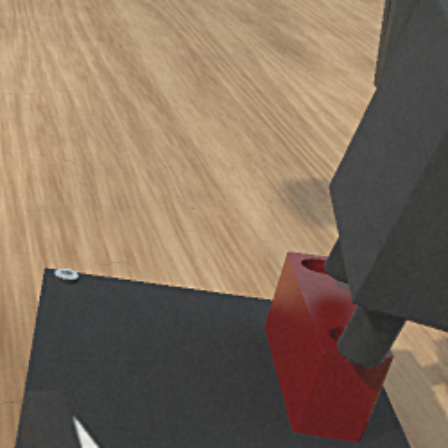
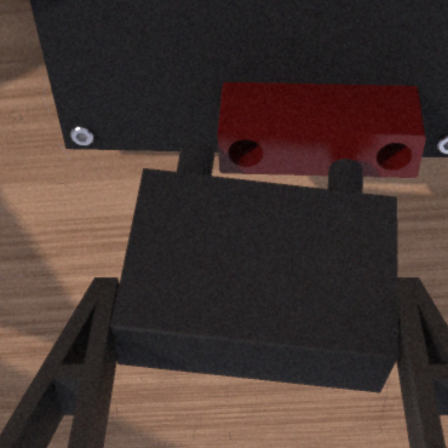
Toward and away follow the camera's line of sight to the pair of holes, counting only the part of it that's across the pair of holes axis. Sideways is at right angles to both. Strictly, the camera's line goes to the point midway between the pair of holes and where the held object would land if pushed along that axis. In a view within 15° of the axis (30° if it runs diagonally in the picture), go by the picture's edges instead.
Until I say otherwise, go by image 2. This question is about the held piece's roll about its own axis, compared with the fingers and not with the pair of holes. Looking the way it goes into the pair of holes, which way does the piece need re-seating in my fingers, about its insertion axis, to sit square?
Counterclockwise

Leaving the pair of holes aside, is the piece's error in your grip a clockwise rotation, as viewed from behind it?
Yes

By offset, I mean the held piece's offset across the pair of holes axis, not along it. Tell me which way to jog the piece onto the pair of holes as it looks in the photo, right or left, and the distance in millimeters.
Right, 11 millimeters

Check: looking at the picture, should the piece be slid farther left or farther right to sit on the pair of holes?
Farther right

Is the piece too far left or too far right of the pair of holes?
left

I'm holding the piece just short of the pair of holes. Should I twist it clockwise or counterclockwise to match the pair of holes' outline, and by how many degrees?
Counterclockwise, 5 degrees.

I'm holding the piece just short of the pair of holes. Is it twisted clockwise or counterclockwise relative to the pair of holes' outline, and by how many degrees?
Clockwise, 5 degrees.

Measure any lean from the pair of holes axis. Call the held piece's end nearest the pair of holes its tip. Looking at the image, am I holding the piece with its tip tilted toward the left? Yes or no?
No

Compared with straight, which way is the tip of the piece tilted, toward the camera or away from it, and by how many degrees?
Toward the camera, 7°
